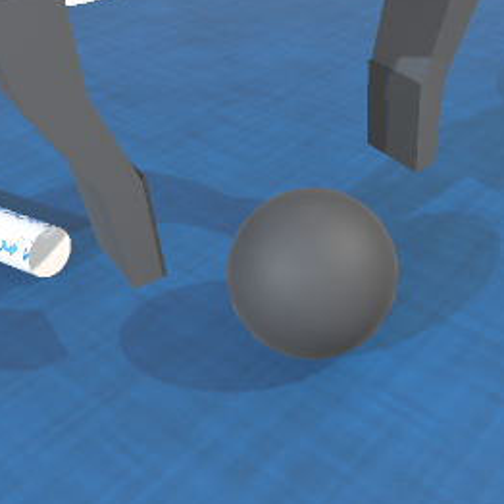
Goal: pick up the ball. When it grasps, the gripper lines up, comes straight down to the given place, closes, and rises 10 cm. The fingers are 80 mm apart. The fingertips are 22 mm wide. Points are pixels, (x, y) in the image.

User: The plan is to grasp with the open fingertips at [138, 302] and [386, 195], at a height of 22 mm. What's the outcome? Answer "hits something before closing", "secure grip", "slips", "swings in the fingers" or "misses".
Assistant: secure grip
